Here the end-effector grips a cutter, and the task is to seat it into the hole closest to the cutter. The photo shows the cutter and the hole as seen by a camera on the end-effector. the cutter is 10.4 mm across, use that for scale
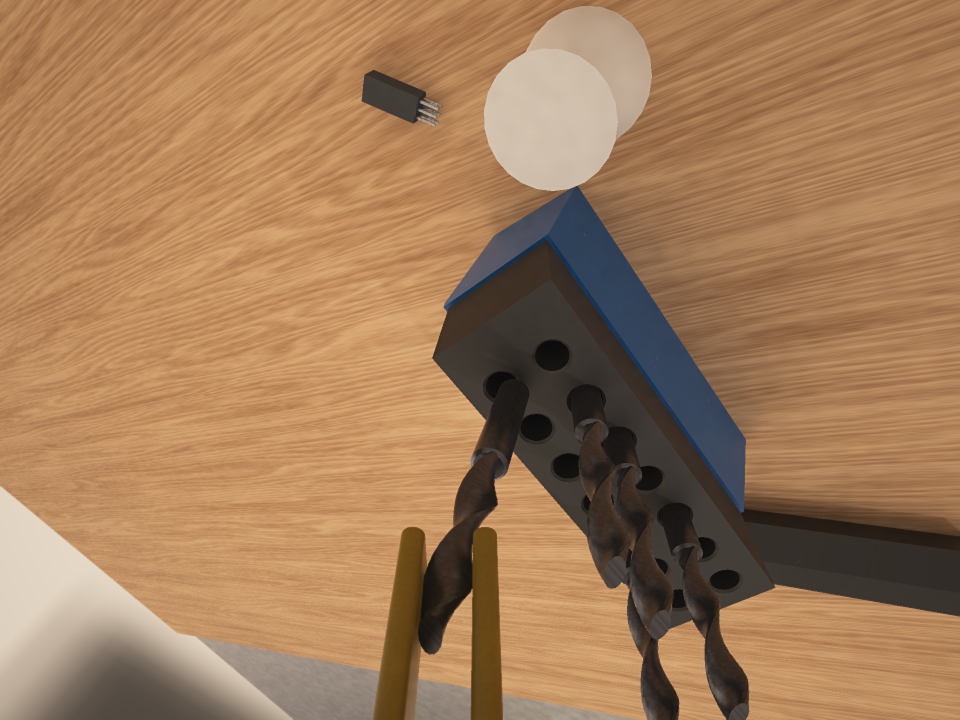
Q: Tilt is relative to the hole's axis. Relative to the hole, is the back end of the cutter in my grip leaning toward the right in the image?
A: No
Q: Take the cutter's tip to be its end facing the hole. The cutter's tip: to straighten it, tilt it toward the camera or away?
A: Toward, by 3.1°.
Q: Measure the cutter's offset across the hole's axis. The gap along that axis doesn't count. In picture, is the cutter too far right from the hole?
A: Yes
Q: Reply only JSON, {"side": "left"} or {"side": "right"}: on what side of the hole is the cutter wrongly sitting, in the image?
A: {"side": "right"}
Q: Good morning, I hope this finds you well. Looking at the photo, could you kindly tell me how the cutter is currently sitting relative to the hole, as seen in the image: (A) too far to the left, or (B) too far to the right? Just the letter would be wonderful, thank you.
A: B
